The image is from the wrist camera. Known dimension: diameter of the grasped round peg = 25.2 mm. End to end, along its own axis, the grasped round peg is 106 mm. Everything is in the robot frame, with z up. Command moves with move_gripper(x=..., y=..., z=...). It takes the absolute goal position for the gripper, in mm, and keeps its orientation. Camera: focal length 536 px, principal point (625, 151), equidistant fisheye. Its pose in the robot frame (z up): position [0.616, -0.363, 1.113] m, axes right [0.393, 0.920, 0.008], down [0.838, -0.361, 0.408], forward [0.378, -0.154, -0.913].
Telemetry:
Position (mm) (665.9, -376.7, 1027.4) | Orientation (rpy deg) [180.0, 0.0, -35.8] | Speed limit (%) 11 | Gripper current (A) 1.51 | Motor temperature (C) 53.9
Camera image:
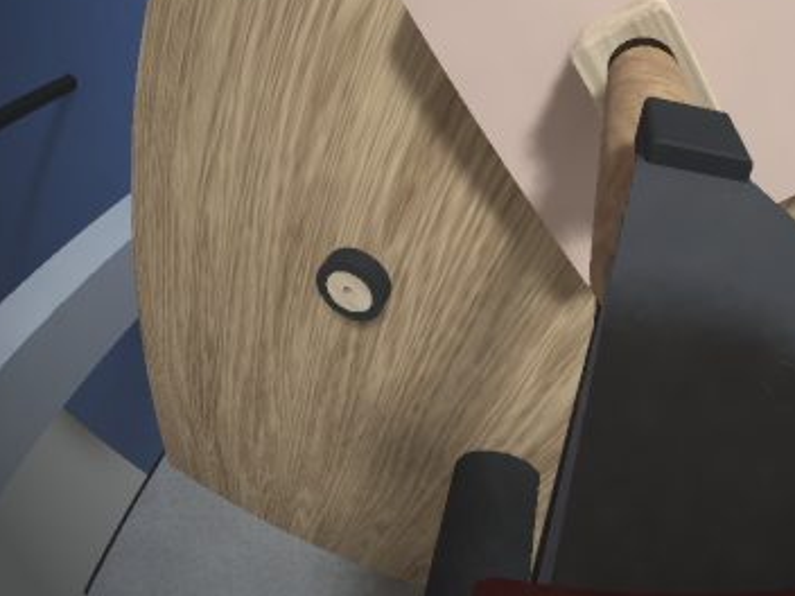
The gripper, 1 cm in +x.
move_gripper(x=675.9, y=-376.7, z=1027.4)

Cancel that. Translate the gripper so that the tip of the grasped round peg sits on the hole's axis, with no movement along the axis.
move_gripper(x=665.9, y=-376.7, z=1027.4)
